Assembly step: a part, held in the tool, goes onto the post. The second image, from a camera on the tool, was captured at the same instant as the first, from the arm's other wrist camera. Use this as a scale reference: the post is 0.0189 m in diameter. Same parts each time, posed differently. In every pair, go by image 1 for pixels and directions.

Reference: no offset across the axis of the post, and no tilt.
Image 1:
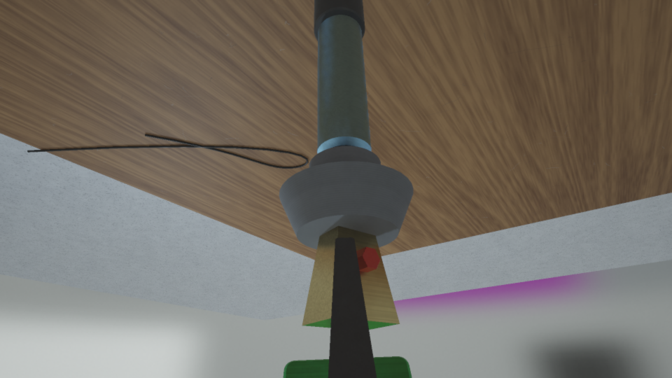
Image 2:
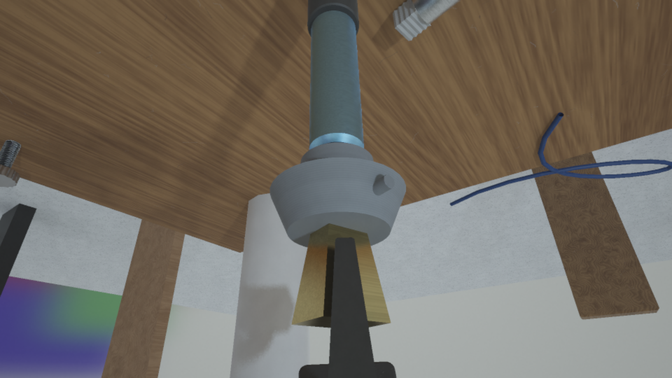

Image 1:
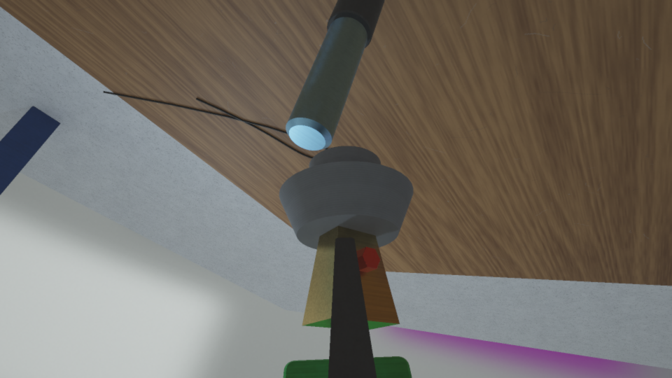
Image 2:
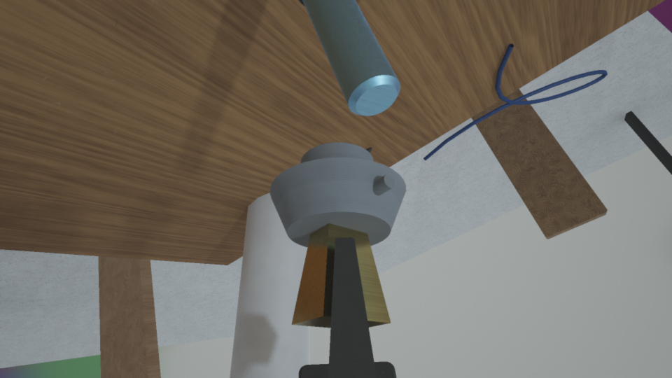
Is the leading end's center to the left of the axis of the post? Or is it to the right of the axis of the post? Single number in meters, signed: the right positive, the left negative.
0.0163
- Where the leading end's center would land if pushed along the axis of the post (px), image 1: (355, 134)
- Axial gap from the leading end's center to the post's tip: 0.0144 m

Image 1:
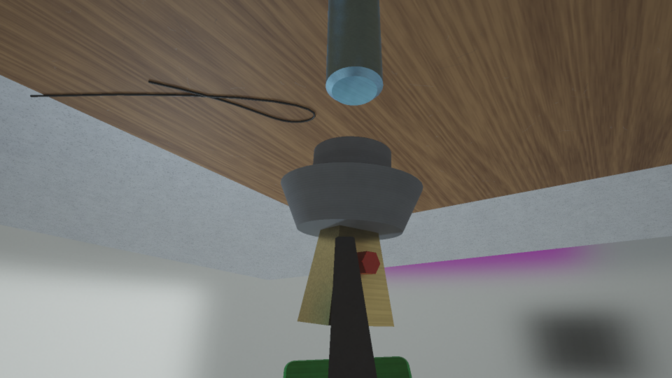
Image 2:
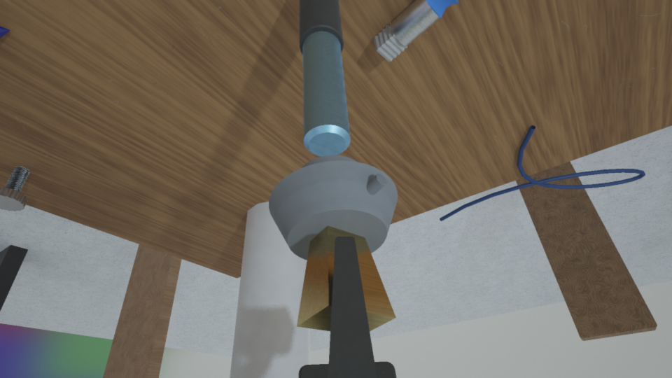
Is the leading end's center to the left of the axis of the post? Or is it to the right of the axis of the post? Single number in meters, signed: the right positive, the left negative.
-0.0007
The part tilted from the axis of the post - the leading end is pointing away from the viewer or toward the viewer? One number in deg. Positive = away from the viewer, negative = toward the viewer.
-5.4
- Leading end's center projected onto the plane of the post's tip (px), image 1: (352, 100)
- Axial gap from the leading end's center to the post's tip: 0.0203 m

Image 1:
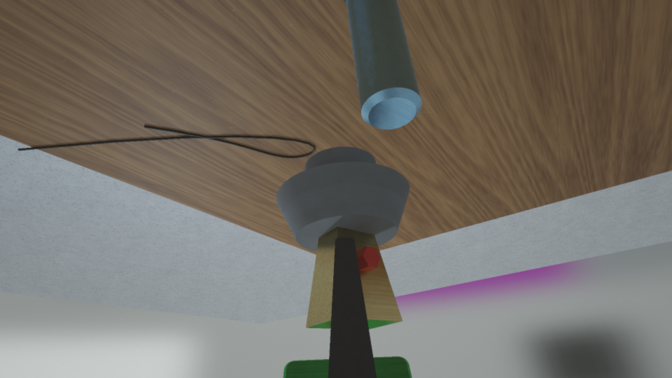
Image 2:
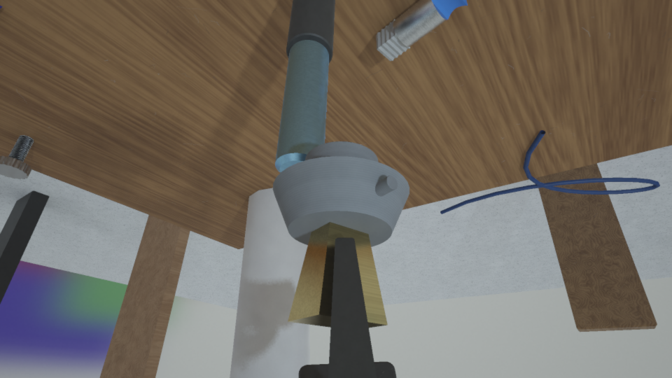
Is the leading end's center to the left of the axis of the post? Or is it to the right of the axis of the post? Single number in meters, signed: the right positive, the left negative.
-0.0190
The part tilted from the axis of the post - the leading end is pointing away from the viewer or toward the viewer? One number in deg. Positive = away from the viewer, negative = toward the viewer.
0.0
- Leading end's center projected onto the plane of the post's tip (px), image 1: (338, 150)
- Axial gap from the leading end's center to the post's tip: 0.0070 m

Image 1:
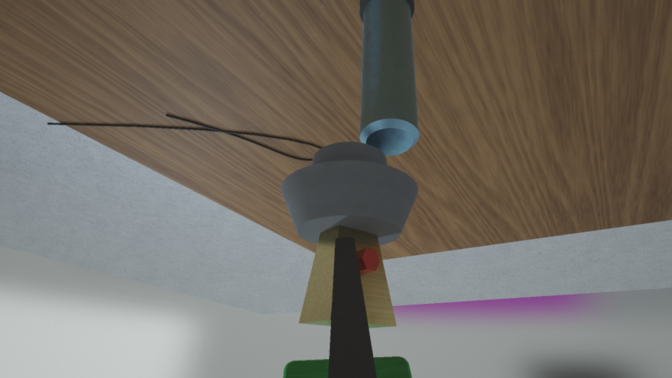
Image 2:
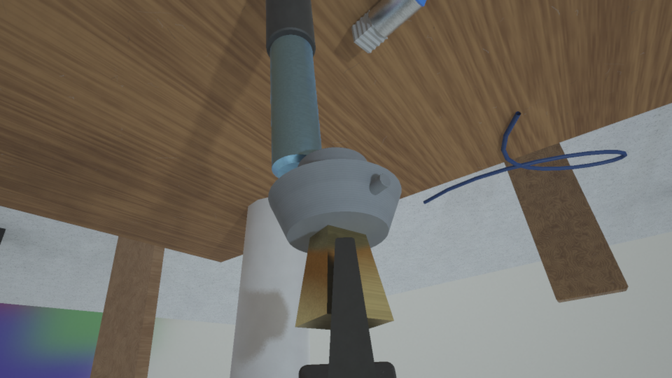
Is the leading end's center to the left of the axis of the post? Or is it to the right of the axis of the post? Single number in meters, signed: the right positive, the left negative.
-0.0129
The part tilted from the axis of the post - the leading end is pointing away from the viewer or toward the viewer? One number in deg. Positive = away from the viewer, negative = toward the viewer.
-3.8
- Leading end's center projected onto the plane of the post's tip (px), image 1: (349, 152)
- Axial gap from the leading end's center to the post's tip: 0.0034 m

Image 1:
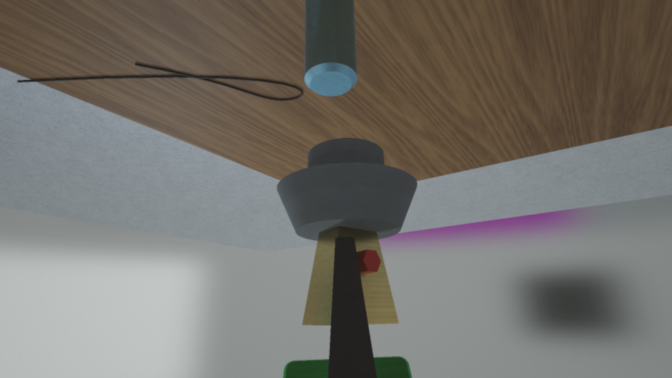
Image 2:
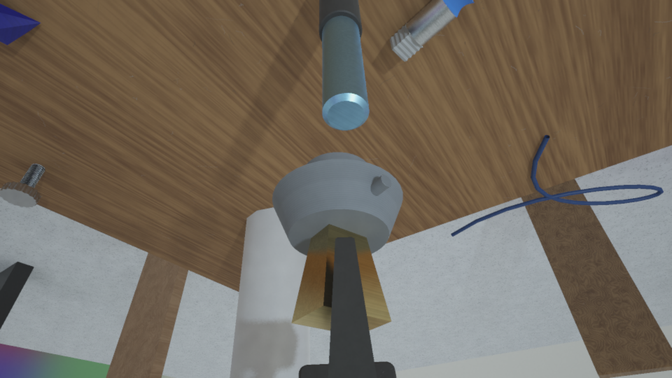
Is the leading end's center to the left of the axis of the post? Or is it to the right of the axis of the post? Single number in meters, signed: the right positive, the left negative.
0.0044
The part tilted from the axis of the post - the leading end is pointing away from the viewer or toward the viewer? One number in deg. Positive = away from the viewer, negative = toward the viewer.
0.9
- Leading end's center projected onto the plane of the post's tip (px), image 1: (343, 79)
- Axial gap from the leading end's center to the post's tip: 0.0289 m
